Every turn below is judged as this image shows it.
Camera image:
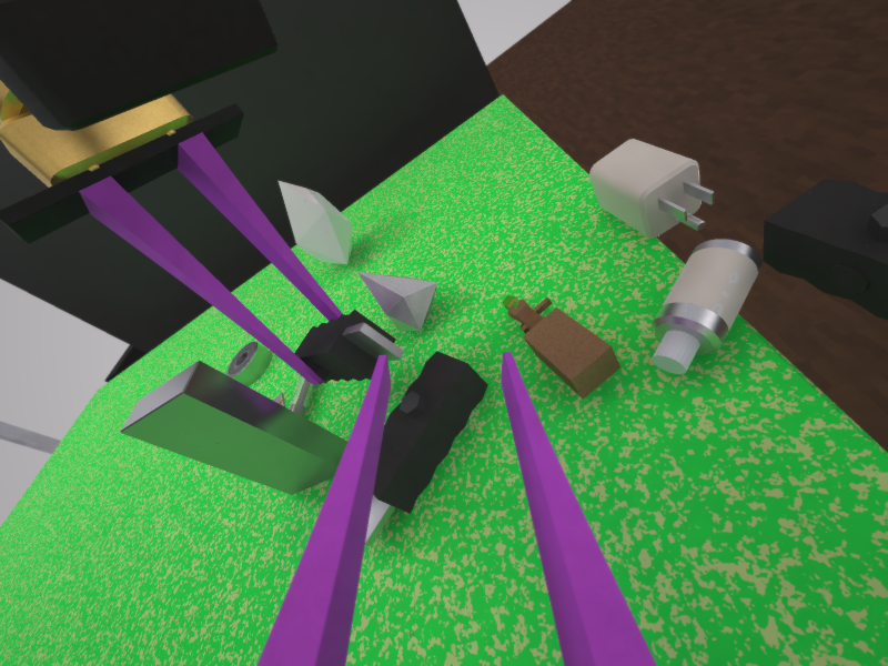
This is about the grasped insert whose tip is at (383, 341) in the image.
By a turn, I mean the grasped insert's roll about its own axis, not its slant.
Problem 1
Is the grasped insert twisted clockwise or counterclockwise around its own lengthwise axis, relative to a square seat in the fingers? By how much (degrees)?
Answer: counterclockwise, 12.4°
